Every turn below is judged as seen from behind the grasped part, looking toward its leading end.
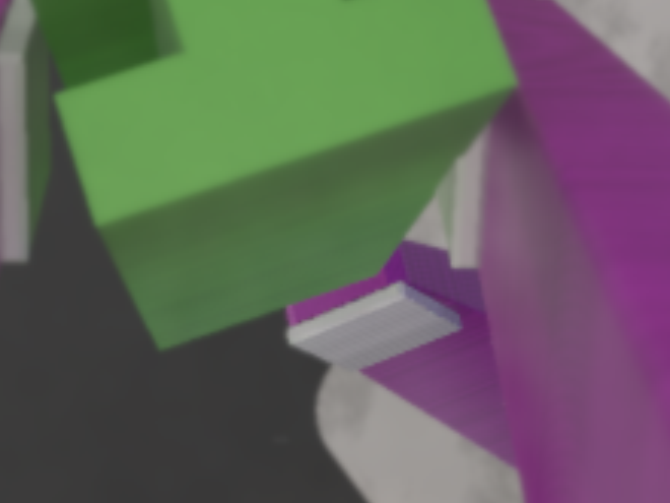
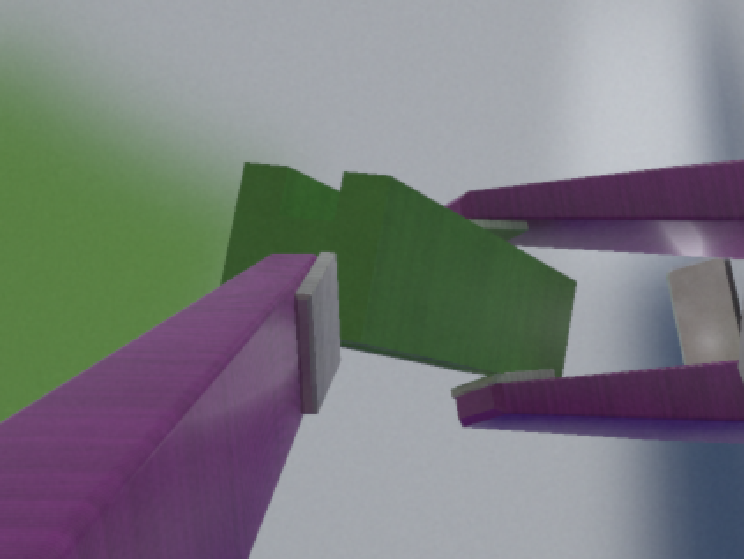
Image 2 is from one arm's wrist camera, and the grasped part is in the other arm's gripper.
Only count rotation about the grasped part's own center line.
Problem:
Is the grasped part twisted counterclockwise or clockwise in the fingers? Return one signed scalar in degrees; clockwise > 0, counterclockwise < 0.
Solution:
-19.7
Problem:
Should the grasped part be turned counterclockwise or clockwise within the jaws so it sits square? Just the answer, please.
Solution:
Clockwise
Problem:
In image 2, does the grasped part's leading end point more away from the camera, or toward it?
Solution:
Toward
